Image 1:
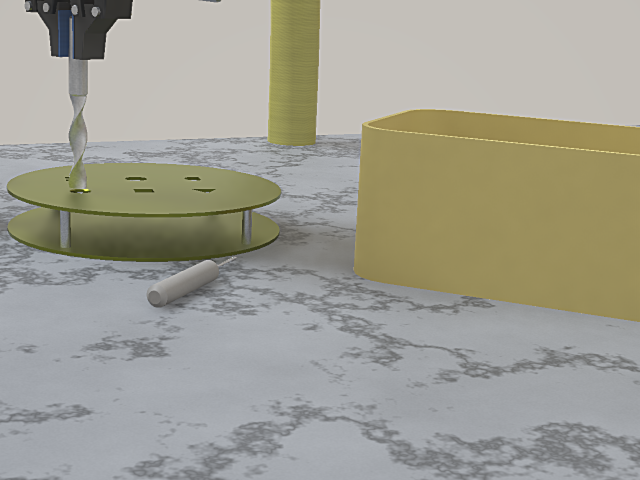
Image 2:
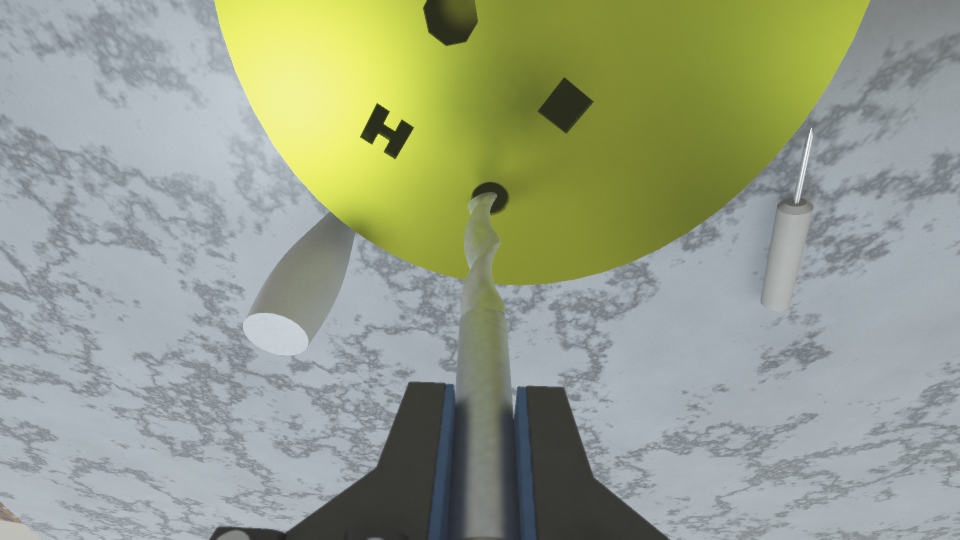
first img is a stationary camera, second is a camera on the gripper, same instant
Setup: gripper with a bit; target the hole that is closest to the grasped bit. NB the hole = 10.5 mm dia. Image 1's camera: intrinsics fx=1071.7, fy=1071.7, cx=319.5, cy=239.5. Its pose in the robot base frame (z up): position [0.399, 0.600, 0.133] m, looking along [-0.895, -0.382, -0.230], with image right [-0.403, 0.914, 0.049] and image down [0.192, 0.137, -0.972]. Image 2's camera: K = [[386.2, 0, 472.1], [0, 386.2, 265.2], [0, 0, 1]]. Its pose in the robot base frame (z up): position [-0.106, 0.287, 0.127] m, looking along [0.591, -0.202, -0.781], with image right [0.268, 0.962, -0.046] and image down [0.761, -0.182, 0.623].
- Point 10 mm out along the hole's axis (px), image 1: [80, 172]
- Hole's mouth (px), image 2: [490, 198]
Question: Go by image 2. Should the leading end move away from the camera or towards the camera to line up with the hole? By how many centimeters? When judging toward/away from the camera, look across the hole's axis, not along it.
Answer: Away, 0.01 cm
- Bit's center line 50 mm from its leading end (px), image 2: [483, 328]
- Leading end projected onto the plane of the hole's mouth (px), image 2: [482, 198]
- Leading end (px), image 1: [77, 187]
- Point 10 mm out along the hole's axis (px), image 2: [489, 216]
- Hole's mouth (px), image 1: [80, 191]
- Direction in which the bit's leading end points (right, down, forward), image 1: [-0.06, 0.96, 0.26]
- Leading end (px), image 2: [482, 200]
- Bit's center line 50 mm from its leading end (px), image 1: [78, 91]
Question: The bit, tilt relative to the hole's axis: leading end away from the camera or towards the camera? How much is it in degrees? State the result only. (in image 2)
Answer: Towards, 1°
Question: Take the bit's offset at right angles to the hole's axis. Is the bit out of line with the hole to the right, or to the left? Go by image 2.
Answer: left
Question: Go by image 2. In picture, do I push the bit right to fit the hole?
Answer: Yes
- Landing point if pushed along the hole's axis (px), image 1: [77, 190]
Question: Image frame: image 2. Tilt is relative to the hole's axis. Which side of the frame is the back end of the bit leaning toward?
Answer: Right
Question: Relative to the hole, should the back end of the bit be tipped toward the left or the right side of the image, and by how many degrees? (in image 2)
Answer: Toward the left side, 2 degrees
